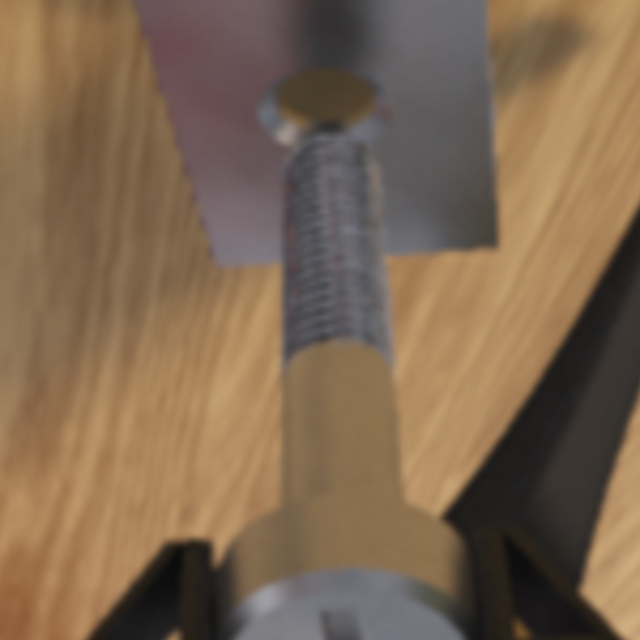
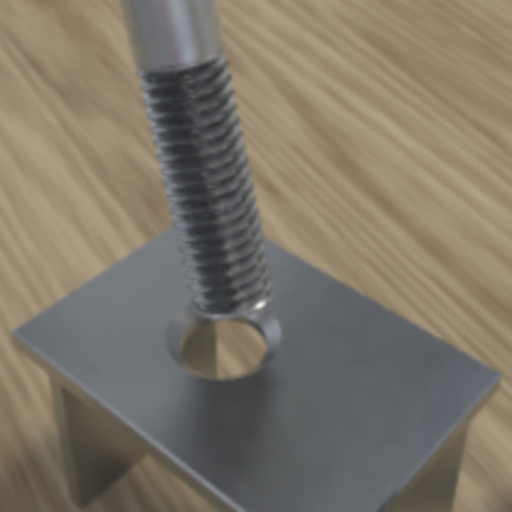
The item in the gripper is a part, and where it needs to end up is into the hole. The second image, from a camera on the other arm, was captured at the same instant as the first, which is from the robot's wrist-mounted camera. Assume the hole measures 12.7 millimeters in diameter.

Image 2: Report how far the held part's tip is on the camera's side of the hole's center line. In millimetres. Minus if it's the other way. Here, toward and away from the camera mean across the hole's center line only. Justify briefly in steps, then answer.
Image 2: tip at x=234, y=299, hole at x=223, y=335
Image 1: tip at x=331, y=171, hole at x=325, y=111
Let g be the gap along the axis, d the offset away from image 2's camera, and s the offset to the right in image 2
s ≈ 1.6 mm
In image 2 it looks 4.9 mm out along the axis: 0.7 g + 0.72 d - 0.01 s = 4.9
In image 1 it looks 7.3 mm out along the axis: 0.79 g - 0.48 d + 0.39 s = 7.3
Solving: g = 7.9 mm, d = -0.9 mm
Answer: 0.9
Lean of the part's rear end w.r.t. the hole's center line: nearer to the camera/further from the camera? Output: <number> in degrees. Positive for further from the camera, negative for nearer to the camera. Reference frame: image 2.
14
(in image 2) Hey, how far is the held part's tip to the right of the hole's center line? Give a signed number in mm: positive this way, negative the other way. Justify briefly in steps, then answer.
Tip at x=234, y=299, hole at x=223, y=335
Gap along the axis ≈ 7.9 mm
Pushed straight in, it lands at x=234, y=339
Its miss has a component of 10.9 px to the right
Scale that way ≈ 6.94 px/mm
Offset = 10.9 / 6.94 = 1.6 mm
Answer: 1.6
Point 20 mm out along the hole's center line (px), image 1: x=325, y=247
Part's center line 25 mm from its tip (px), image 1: x=335, y=310
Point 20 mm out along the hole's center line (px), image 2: x=220, y=228
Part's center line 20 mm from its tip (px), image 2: x=205, y=169
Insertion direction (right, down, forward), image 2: [-0.02, 0.82, 0.57]
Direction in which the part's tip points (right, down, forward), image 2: [0.17, 0.92, 0.36]
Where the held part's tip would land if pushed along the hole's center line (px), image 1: x=330, y=119
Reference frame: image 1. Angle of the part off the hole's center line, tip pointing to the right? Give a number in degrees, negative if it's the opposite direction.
-1
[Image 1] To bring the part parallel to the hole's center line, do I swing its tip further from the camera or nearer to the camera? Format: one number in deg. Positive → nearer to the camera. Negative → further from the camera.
17
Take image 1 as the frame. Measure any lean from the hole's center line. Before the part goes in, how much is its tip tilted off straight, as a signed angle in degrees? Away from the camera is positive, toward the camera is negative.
+17°
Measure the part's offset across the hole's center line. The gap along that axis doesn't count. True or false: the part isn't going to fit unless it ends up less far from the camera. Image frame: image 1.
True
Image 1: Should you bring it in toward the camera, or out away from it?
In toward the camera
